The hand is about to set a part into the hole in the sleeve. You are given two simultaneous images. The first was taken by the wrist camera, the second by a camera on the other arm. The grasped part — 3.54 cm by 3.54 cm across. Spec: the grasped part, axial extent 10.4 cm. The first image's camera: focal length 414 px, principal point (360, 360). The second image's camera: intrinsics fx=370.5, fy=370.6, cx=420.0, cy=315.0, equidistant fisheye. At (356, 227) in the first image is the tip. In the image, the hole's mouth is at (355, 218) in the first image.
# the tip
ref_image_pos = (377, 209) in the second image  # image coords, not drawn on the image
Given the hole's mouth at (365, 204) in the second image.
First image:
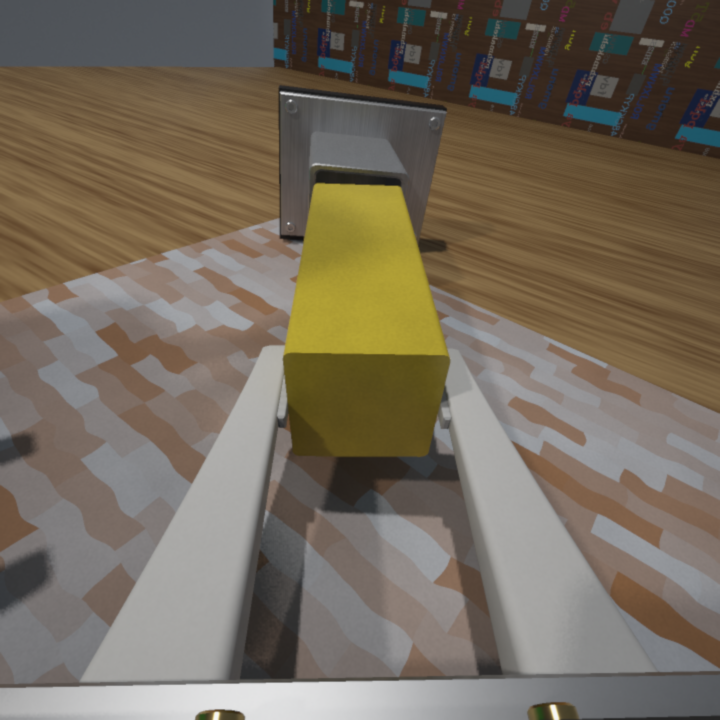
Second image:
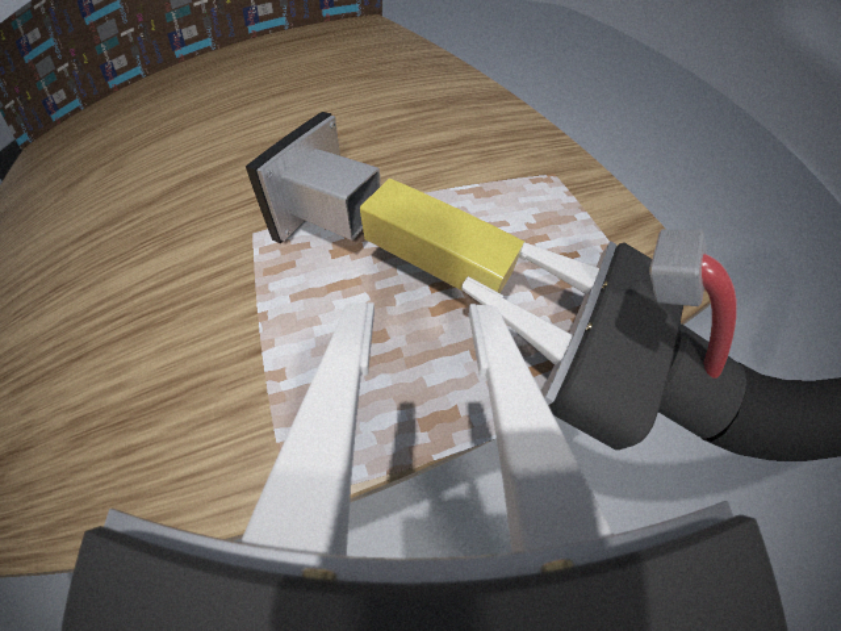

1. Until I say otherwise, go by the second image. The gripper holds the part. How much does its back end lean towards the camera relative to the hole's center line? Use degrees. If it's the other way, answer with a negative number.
1
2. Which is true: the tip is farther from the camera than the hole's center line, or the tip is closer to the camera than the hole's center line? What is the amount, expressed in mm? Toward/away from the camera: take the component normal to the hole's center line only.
Closer, 0.2 mm
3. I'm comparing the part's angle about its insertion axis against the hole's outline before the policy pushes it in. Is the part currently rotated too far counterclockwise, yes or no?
Yes.
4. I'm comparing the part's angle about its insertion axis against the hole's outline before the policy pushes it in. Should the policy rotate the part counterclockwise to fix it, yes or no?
No.
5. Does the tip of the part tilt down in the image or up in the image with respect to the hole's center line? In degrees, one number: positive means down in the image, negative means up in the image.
-3
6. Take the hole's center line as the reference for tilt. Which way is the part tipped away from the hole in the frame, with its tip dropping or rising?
rising
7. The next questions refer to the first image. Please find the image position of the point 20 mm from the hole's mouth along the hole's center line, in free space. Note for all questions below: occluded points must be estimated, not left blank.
(359, 236)
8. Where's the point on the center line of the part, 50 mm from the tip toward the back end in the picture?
(359, 290)
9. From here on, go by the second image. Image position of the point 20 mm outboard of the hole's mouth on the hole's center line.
(388, 213)
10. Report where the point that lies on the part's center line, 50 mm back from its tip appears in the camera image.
(437, 238)
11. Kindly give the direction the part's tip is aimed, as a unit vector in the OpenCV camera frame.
[-0.84, -0.48, 0.23]
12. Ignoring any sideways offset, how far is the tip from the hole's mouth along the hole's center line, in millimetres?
10.7 mm
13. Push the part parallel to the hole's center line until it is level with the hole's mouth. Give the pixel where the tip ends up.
(365, 204)
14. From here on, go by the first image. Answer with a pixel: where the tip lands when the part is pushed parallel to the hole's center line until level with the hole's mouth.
(354, 218)
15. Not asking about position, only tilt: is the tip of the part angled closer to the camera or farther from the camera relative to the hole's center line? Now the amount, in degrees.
Closer, 1°
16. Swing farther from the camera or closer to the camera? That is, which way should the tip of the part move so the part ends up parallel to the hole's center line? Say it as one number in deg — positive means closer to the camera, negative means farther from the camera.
-1
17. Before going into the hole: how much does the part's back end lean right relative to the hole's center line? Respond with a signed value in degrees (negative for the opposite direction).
-3
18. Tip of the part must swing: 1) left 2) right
1
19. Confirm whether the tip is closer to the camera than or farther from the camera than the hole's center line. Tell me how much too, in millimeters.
Closer, 0.1 mm
